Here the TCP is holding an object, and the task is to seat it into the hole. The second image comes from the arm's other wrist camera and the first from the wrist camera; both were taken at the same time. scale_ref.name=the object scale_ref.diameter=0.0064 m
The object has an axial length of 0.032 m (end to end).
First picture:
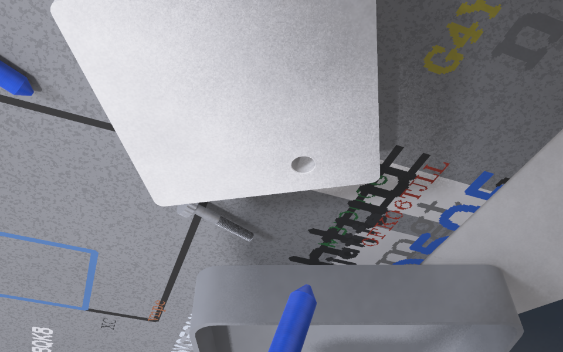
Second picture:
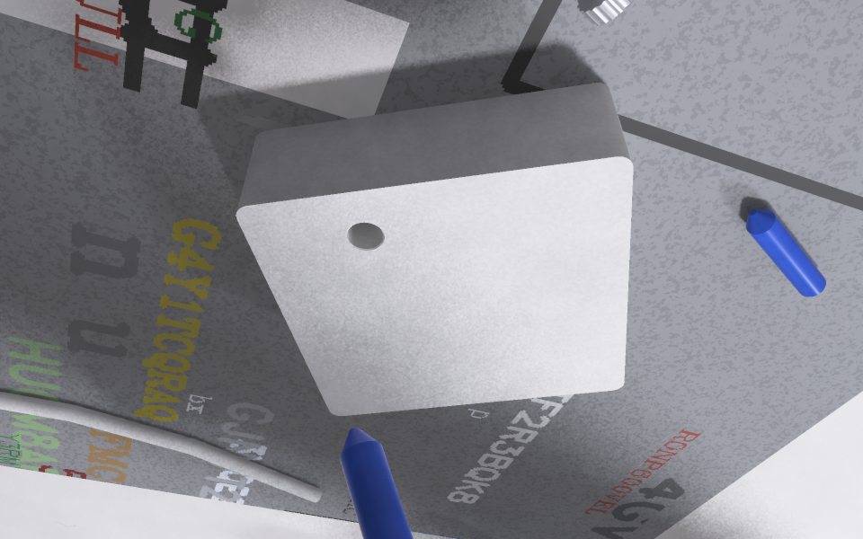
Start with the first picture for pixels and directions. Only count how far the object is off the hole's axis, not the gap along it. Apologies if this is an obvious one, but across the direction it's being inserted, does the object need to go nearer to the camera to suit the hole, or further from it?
further

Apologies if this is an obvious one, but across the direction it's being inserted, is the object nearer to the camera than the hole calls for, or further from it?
nearer

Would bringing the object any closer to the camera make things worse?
Yes

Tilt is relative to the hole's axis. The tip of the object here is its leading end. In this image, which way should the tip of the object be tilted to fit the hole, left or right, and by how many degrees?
Left, 19 degrees

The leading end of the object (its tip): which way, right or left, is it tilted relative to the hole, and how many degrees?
Right, 19°

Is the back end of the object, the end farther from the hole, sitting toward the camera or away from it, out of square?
Toward the camera

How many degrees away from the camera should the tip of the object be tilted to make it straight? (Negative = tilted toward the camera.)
-5°

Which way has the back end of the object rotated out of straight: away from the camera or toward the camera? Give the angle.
Toward the camera, 5°
